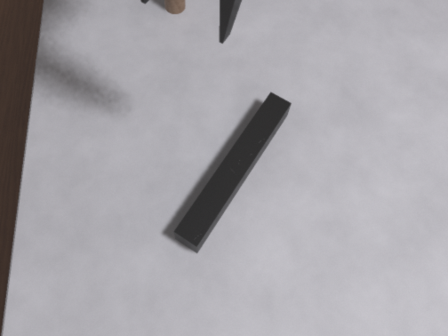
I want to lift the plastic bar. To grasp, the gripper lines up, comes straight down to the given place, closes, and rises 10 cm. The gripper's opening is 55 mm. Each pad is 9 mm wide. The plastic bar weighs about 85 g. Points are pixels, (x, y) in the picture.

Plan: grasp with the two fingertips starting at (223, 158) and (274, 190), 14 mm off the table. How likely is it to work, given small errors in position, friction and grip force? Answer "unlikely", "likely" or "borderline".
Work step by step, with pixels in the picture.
Way in: clear.
The fingers overlap it by 12 mm from their tips.
Width at the pads: 22 mm
Once gripped, the pads press on it head-on.
Weight: about 85 g
Center of mass: (236, 168), 1 mm horizontally from the middle of where it's gripped
The pads can hold that.
Answer: likely
